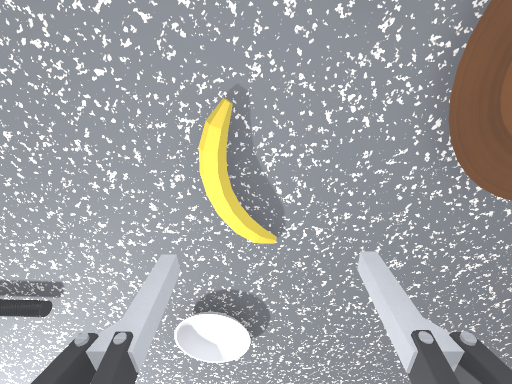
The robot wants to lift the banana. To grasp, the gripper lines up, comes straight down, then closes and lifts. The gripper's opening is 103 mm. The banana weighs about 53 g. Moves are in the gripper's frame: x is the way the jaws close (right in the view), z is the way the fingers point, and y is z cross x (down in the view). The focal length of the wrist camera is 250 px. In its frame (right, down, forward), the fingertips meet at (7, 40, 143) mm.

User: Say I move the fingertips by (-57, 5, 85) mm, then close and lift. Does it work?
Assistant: No

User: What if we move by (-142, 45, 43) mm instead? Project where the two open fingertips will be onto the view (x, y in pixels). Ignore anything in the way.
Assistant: (35, 271) and (157, 270)

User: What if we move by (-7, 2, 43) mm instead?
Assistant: (187, 225) and (327, 222)

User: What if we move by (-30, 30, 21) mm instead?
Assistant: (154, 276) and (298, 274)
